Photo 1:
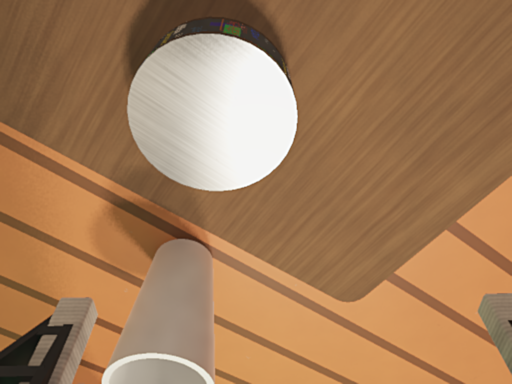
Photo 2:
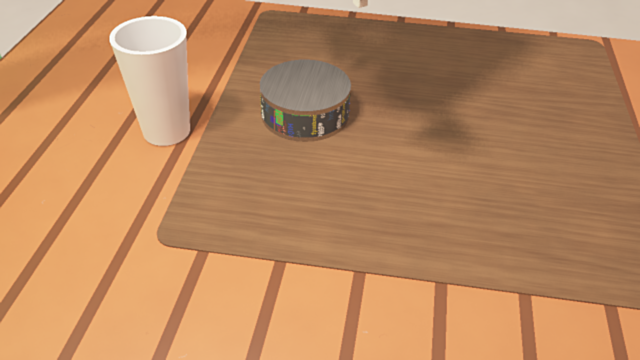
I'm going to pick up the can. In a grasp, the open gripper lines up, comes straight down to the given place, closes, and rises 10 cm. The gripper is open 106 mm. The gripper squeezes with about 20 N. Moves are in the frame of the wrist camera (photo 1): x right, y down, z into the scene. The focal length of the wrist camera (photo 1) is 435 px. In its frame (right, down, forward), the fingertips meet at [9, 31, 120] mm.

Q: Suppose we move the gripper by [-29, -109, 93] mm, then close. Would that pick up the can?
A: No

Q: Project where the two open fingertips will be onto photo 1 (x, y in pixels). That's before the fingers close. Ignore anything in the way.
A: [106, 33] and [322, 30]
